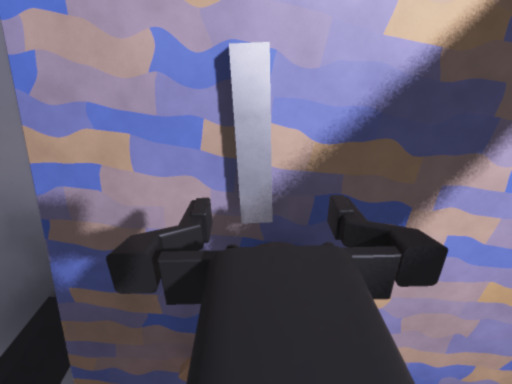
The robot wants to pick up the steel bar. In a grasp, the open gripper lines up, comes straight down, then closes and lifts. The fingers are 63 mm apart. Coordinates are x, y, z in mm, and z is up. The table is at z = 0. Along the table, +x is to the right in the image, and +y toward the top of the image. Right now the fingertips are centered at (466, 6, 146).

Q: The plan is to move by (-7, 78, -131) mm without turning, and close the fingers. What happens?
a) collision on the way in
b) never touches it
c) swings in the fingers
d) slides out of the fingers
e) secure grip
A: c

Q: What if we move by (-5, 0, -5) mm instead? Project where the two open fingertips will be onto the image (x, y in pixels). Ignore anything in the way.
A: (203, 207) and (316, 204)

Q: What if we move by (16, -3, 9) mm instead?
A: (241, 225) and (362, 222)

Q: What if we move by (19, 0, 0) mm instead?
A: (246, 210) and (362, 208)

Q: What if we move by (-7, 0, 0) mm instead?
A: (199, 211) and (315, 209)
